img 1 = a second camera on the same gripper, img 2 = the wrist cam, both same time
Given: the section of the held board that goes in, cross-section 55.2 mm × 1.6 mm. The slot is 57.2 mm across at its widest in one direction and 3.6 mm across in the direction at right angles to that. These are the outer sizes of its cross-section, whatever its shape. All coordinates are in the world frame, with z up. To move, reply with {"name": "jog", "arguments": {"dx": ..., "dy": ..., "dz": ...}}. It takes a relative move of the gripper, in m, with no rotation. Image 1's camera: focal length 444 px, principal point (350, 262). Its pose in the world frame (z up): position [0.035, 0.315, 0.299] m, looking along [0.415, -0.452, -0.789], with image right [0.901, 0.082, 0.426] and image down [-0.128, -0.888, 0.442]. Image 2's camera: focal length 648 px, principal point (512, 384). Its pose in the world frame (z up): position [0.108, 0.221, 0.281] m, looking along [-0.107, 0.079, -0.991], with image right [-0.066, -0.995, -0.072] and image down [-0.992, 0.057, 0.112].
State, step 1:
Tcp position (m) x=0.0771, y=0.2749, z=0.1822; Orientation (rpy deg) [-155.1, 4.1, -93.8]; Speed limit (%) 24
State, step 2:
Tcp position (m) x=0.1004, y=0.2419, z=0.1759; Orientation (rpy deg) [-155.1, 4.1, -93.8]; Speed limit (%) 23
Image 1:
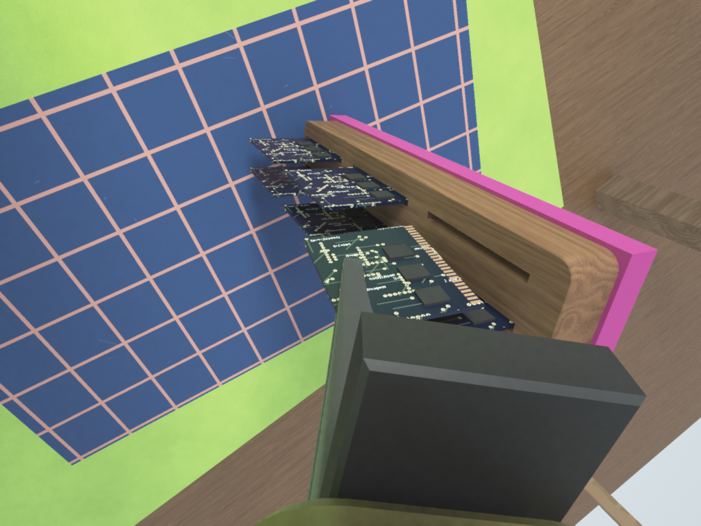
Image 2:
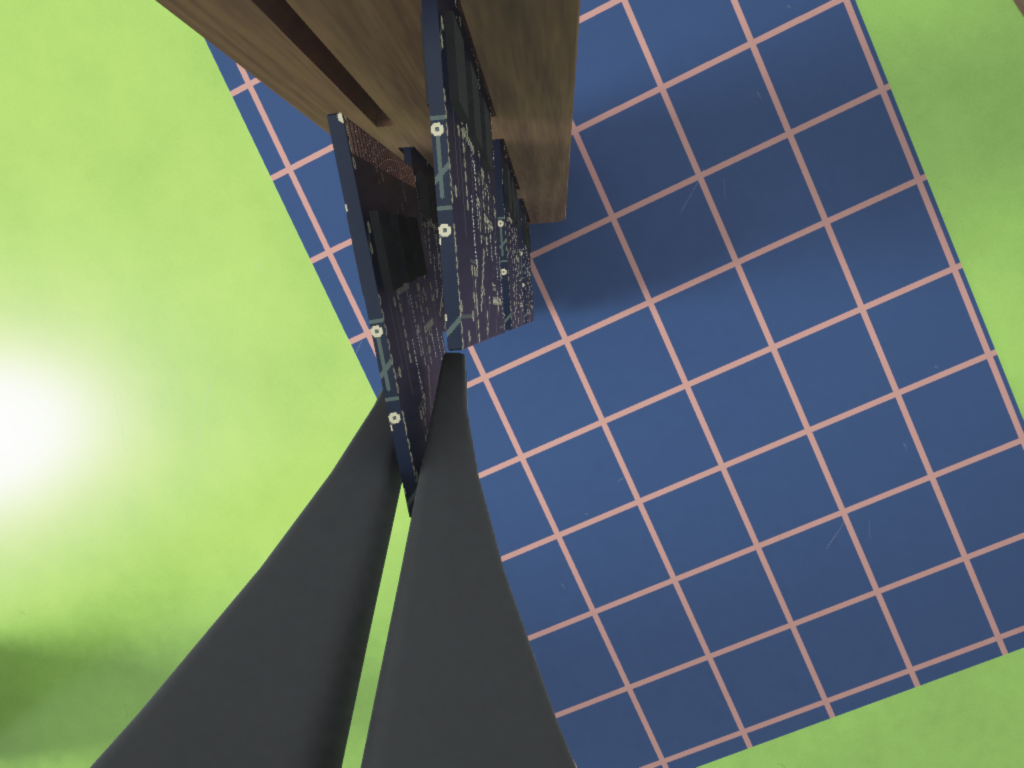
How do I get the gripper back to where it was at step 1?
{"name": "jog", "arguments": {"dx": -0.0233, "dy": 0.0330, "dz": 0.0063}}

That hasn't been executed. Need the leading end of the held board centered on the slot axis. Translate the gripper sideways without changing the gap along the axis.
{"name": "jog", "arguments": {"dx": 0.0000, "dy": 0.0060, "dz": 0.0000}}
